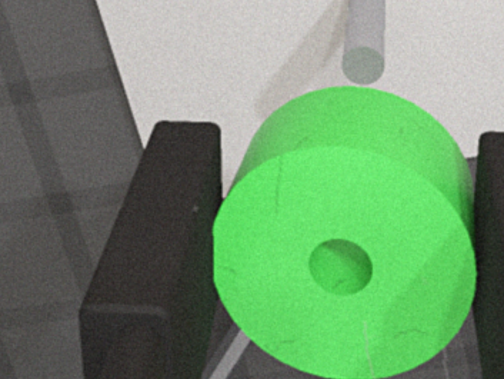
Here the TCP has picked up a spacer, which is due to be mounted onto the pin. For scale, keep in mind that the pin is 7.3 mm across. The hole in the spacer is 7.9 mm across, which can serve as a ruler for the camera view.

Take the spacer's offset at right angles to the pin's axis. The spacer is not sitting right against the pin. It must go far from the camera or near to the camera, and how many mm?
Near to the camera, by 2.9 mm.
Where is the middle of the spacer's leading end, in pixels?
(355, 192)
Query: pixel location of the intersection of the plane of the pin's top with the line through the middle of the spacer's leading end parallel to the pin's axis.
(362, 80)
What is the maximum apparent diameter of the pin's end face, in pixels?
43
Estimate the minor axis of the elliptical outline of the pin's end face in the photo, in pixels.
38
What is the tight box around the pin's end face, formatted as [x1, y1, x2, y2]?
[342, 46, 384, 85]
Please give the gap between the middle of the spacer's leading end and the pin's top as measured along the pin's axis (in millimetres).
32.1
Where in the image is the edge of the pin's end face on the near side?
(364, 46)
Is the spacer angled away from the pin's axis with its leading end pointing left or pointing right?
Right
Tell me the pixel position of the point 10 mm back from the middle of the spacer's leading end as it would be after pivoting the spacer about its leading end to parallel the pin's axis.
(352, 239)
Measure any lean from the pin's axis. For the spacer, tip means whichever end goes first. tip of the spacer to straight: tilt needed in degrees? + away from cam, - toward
-2°
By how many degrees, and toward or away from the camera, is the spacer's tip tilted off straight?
2 degrees, away from the camera.
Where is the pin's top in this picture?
(363, 65)
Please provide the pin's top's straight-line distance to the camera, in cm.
15.8 cm
